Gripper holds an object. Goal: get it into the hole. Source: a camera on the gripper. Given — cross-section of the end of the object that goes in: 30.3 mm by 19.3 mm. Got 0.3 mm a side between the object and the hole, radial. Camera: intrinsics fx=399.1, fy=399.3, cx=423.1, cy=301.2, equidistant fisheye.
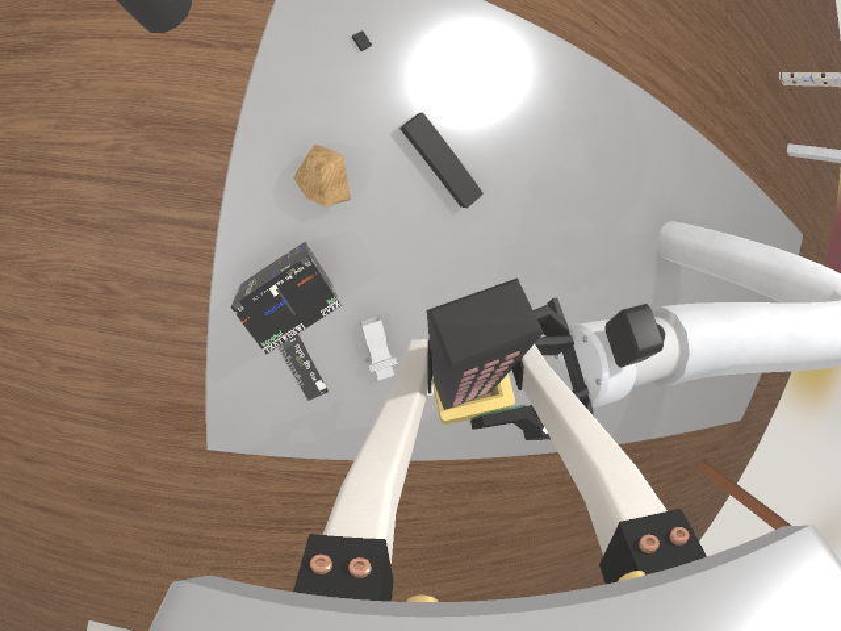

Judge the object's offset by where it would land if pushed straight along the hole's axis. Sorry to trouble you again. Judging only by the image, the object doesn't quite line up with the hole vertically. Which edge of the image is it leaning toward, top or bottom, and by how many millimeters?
Bottom, 3.2 mm
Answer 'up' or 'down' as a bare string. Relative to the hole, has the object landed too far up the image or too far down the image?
down
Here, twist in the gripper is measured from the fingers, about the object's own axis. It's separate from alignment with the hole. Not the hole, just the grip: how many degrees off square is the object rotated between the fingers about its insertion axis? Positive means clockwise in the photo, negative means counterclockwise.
-19°
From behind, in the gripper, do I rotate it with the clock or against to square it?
with
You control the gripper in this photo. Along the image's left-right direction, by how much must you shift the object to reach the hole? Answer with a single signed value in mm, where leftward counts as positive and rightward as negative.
-7.6 mm
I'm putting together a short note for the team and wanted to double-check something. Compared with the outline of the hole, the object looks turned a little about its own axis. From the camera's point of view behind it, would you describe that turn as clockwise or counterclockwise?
Counterclockwise
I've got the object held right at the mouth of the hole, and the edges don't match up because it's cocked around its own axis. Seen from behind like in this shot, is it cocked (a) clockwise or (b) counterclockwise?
b
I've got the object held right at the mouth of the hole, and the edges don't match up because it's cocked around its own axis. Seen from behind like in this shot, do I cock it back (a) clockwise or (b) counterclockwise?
a
